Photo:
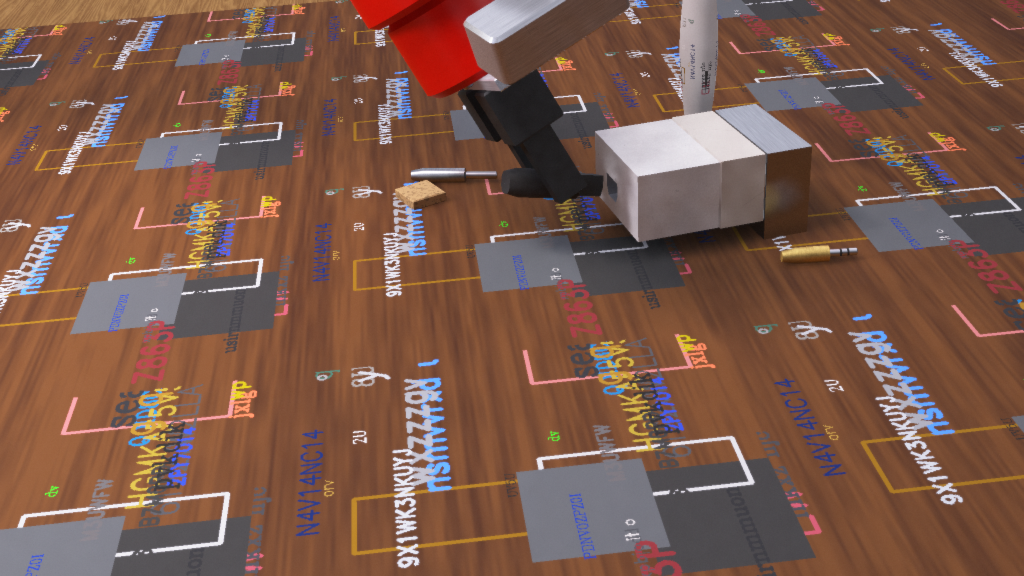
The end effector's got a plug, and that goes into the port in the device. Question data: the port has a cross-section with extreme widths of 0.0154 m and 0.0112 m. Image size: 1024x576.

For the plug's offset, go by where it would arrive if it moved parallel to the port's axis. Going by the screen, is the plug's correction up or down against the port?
The correction is down on the screen.
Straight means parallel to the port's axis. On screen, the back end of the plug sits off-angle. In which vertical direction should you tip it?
Down
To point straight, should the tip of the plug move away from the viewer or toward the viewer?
toward
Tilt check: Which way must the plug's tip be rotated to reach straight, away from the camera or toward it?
The tip must be rotated 6° toward the camera.
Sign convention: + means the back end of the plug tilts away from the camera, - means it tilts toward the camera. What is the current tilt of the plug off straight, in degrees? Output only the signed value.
-6
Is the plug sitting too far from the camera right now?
No
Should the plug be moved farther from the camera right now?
Yes
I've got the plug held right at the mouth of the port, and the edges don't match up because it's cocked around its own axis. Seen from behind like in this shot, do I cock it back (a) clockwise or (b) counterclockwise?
a
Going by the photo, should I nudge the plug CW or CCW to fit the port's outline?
Nudge it 18° CW.
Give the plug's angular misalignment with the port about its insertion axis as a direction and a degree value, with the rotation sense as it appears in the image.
anticlockwise 18 deg
